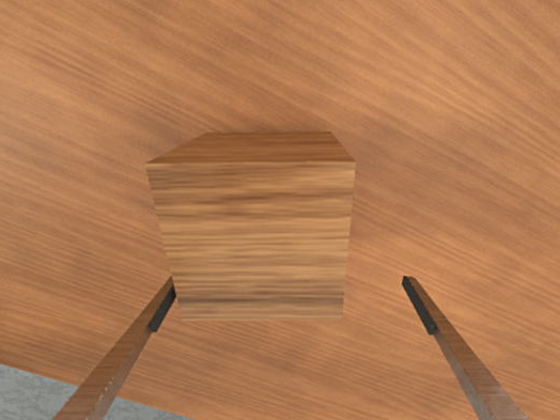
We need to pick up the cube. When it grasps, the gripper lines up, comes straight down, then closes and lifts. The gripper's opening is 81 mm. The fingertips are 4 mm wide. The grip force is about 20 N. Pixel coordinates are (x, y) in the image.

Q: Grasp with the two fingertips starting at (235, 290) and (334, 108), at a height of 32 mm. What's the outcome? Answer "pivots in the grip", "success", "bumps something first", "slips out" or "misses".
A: success
